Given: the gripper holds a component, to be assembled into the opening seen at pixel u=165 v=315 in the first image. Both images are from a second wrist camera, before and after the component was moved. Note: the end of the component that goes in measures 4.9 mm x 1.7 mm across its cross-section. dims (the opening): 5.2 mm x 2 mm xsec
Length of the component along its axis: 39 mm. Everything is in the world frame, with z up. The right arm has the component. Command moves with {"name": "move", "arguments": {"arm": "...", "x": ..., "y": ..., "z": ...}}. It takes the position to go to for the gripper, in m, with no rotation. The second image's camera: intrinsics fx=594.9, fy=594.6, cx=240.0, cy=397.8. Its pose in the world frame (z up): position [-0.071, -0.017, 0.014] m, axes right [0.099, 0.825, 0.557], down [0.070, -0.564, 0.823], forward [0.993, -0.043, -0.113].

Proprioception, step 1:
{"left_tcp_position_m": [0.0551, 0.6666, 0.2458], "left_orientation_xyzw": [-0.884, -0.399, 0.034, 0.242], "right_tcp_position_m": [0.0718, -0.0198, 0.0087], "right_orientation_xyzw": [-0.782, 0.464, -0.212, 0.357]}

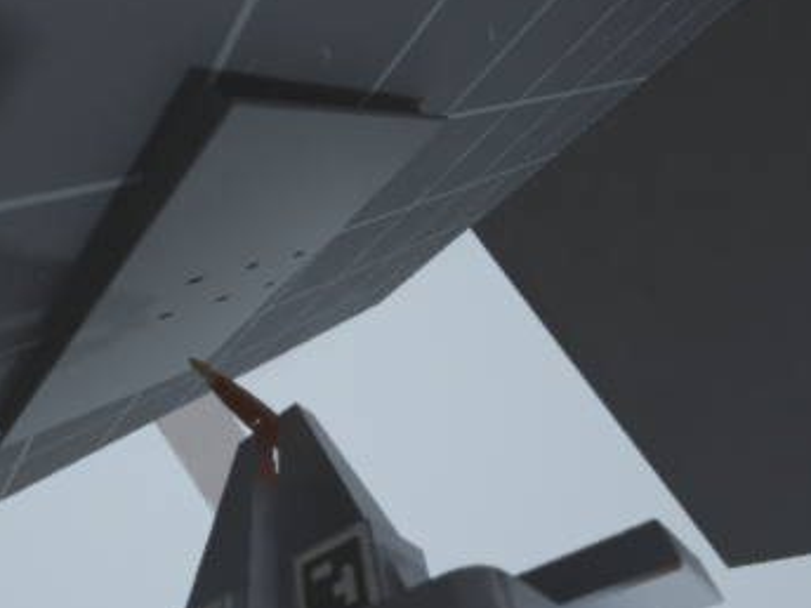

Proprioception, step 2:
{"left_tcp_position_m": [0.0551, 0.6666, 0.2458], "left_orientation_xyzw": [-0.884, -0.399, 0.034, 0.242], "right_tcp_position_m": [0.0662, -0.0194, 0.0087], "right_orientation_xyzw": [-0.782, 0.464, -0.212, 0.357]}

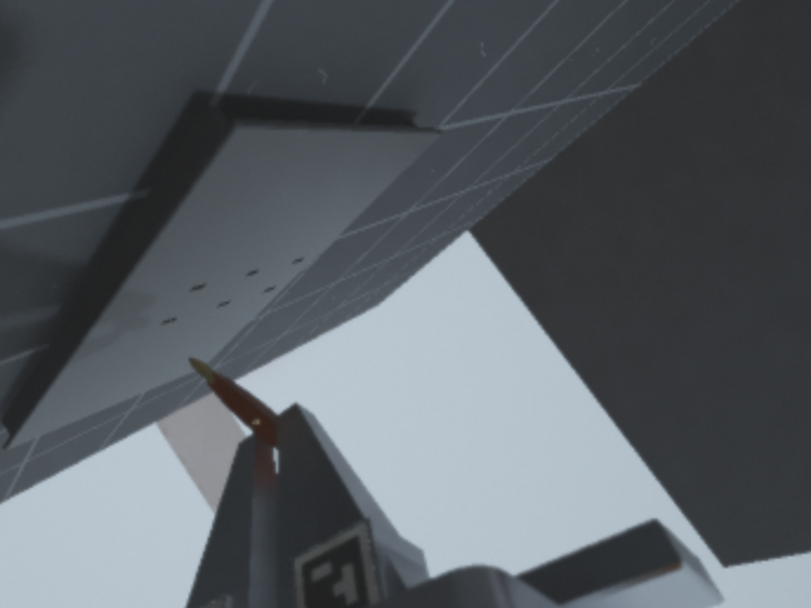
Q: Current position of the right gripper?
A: [0.0662, -0.0194, 0.0087]
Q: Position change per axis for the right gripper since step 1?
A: [-0.0056, 0.0004, 0.0000]
